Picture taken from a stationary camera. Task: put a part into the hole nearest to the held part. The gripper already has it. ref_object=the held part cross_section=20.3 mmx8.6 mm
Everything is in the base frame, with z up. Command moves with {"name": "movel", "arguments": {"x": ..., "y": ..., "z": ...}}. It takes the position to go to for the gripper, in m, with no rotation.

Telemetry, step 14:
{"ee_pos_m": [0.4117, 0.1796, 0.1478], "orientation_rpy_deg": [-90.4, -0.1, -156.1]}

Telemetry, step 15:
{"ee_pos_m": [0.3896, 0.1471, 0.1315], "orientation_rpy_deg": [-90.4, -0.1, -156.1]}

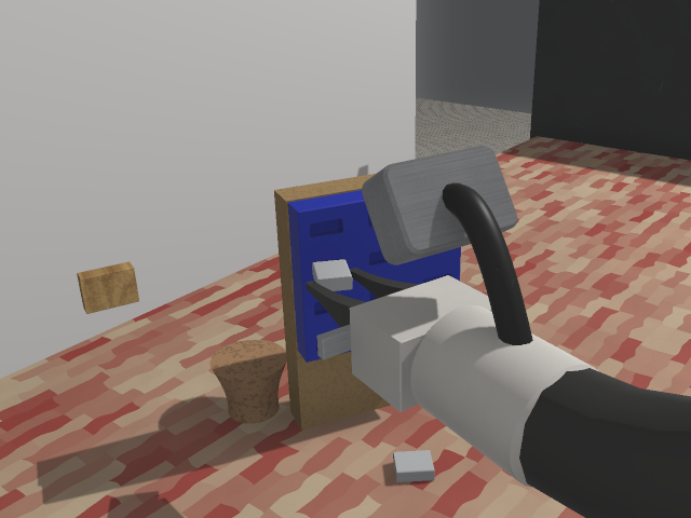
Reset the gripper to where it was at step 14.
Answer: {"name": "movel", "arguments": {"x": 0.4117, "y": 0.1796, "z": 0.1478}}
